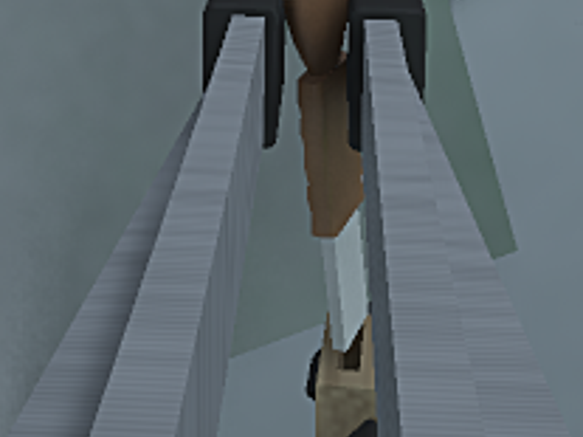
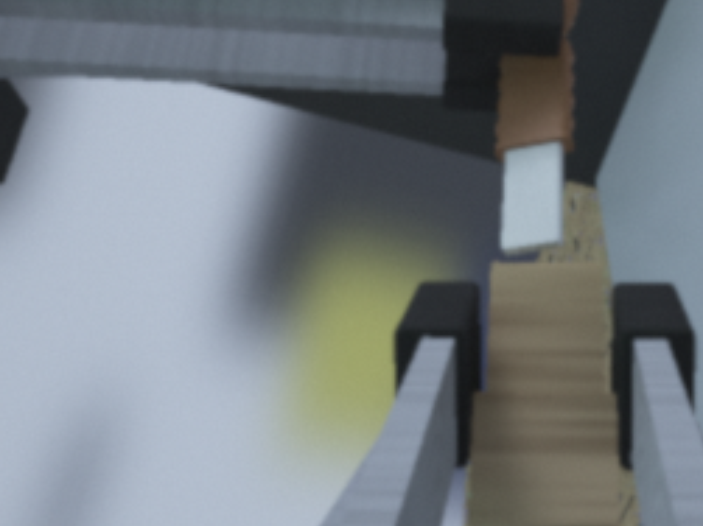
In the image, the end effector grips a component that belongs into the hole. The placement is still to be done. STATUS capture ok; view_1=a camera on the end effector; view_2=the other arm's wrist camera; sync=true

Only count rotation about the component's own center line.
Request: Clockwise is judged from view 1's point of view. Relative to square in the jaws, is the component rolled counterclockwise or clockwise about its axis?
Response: Clockwise
